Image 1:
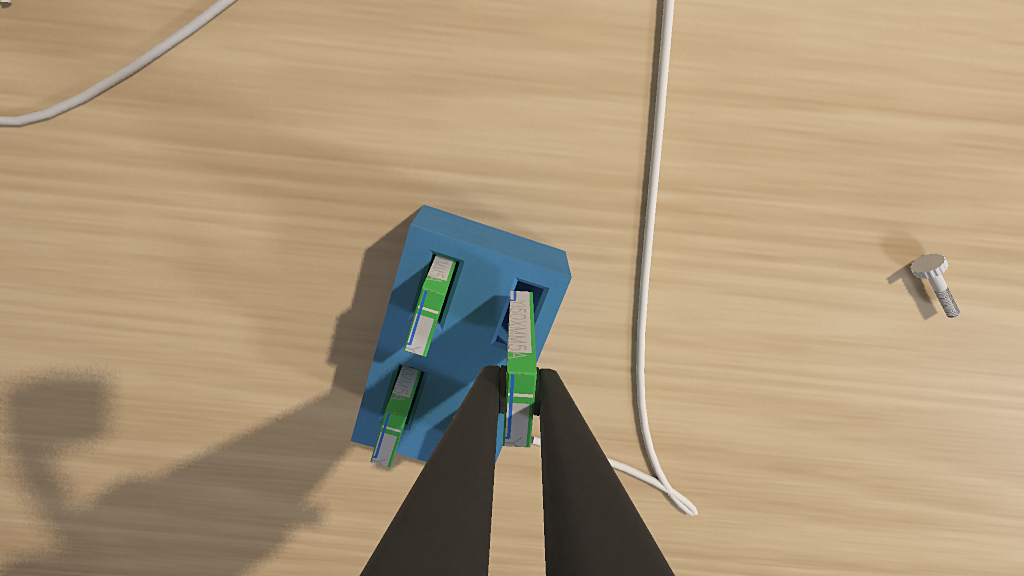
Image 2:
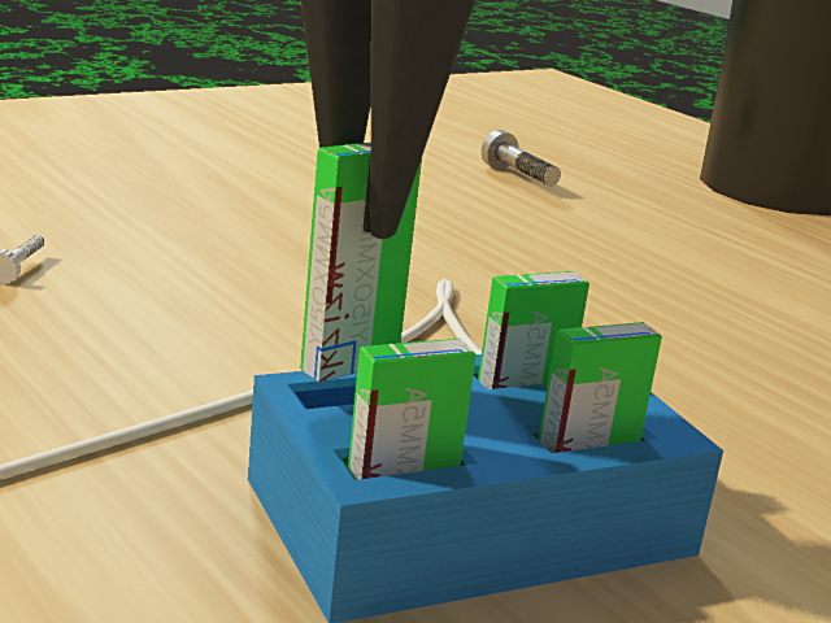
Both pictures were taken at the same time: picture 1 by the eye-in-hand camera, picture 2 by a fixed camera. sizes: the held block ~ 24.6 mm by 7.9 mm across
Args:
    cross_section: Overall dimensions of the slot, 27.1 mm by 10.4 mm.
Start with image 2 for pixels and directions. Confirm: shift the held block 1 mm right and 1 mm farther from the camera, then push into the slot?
Not yet. Roll the held block 15° clockwise, as seen from its rear end. Then make that move, and slide it straight in.
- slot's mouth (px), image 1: [519, 317]
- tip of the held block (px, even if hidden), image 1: [519, 321]
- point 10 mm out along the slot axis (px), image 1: [519, 329]
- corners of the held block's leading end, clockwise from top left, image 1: [512, 291], [530, 292], [526, 350], [508, 348]
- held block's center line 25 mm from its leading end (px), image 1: [519, 355]
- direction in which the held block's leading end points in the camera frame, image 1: [0.01, -0.38, 0.92]
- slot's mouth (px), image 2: [353, 390]
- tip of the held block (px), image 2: [350, 366]
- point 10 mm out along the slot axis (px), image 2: [356, 354]
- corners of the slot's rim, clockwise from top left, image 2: [295, 386], [394, 376], [410, 394], [308, 405]
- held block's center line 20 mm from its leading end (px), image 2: [357, 292]
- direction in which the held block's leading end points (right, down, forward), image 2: [-0.11, 0.91, 0.39]
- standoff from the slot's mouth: 7 mm
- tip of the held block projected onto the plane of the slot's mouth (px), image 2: [347, 391]
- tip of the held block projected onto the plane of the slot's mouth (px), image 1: [519, 313]
